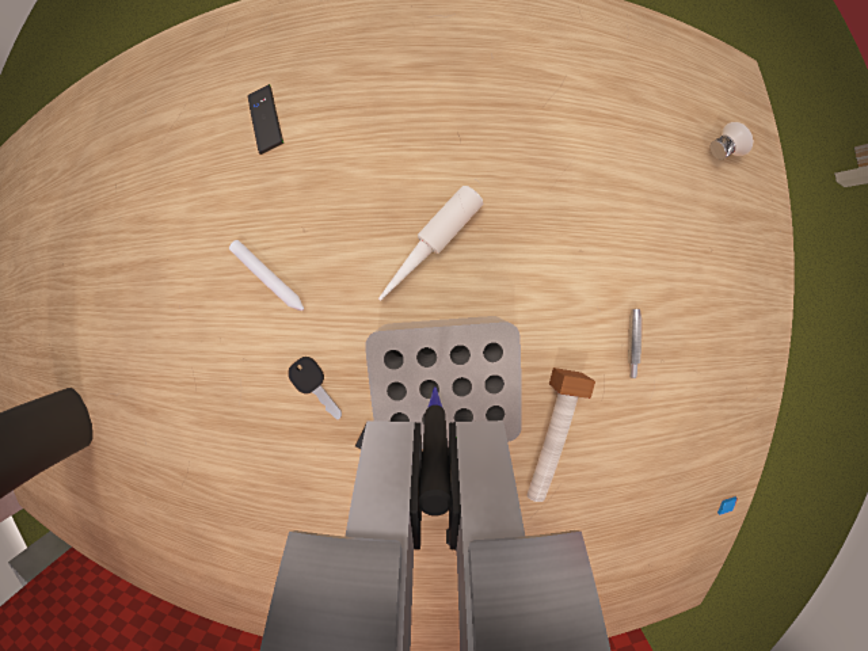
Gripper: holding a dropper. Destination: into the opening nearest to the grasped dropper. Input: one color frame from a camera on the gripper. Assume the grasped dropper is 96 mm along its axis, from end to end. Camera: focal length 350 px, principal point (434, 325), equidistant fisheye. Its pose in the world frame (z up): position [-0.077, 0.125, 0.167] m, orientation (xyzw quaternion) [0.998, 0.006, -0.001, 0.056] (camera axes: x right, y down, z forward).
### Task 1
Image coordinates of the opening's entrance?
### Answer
(429, 389)
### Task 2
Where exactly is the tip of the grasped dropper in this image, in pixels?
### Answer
(435, 388)
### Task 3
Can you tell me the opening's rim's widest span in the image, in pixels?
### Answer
20
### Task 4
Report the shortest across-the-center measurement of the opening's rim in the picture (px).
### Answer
19
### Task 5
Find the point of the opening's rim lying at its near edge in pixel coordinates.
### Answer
(429, 379)
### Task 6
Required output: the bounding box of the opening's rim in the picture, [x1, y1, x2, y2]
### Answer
[419, 379, 439, 398]
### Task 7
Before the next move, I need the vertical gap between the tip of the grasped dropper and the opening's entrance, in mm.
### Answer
12.1
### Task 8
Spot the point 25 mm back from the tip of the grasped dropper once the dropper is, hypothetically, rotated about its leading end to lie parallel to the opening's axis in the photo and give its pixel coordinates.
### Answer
(435, 405)
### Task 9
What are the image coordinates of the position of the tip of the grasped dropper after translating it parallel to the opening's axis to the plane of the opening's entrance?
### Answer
(435, 381)
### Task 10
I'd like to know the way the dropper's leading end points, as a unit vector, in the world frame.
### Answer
[0.00, 0.00, -1.00]
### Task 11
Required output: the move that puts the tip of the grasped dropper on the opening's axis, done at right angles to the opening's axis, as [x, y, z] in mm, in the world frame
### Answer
[-3.0, -4.2, 0.0]
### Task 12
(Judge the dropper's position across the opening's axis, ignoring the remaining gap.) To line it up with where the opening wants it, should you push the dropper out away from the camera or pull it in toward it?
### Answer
Push out
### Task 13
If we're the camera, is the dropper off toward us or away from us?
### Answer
toward us
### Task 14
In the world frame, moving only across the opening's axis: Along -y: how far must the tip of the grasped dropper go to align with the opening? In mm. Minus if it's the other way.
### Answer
4.2
